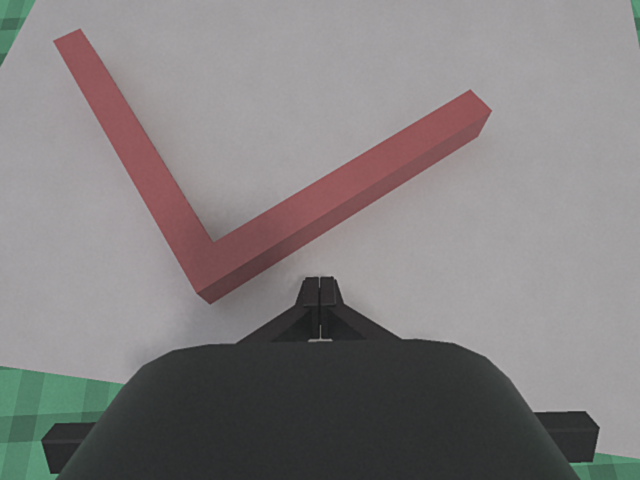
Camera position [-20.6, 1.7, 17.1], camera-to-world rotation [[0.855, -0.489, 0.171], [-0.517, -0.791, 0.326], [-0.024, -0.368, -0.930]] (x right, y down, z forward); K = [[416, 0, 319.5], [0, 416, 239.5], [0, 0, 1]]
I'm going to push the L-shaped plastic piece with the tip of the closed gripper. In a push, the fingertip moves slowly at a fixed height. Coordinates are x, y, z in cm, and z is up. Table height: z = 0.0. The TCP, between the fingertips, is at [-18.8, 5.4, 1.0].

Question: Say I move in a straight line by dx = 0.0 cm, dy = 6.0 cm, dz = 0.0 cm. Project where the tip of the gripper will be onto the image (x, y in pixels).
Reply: [250, 179]

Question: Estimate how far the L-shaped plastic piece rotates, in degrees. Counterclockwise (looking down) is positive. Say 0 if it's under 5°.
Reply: 0

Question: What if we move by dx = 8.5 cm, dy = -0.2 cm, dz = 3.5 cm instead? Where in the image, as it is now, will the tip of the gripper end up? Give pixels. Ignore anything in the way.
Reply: [527, 149]

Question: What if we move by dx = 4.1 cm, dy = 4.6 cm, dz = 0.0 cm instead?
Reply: [344, 160]

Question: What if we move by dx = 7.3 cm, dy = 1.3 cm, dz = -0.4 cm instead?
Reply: [444, 187]

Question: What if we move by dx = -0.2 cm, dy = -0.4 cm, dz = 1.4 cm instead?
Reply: [320, 294]
